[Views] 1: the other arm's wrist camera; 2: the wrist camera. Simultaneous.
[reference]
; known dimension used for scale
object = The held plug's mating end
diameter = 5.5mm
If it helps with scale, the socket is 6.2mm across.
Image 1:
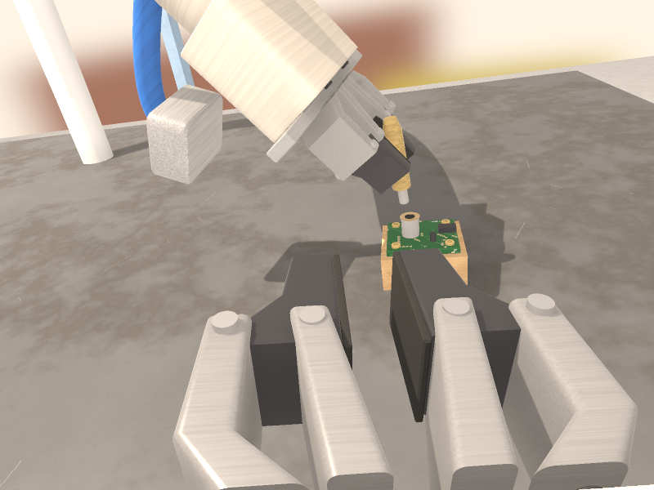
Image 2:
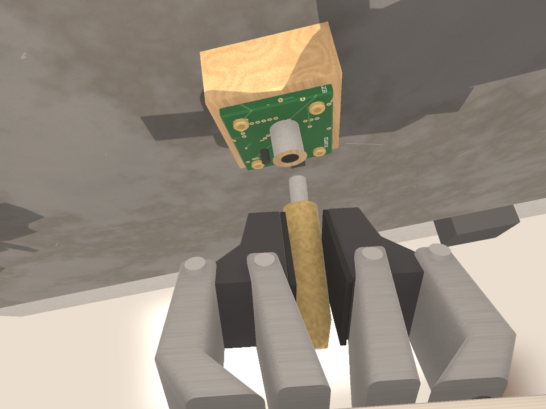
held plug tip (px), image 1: [404, 202]

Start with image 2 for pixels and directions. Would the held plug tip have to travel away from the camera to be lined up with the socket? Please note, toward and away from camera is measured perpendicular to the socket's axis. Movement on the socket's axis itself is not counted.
yes

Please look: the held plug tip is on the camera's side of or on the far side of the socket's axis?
camera's side
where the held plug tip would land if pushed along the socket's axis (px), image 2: [292, 154]
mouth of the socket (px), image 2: [290, 158]

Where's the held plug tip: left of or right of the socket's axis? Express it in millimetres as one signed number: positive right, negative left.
+1.1
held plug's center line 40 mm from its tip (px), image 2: [309, 303]
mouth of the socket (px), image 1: [409, 216]

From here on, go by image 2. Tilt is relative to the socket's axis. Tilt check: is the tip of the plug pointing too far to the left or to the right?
right
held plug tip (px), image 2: [297, 177]
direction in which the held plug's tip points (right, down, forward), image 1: [0.24, 0.81, 0.54]
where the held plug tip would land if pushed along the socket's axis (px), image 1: [405, 216]
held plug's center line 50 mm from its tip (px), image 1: [390, 121]
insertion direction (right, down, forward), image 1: [0.14, 0.86, 0.49]

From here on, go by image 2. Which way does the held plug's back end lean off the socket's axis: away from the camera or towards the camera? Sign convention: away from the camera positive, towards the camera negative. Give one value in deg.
-5

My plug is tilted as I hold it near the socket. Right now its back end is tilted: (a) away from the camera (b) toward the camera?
b
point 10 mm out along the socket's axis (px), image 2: [295, 185]

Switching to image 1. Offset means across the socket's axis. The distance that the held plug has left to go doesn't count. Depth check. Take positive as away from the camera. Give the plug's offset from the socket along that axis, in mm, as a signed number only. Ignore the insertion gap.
+1.1
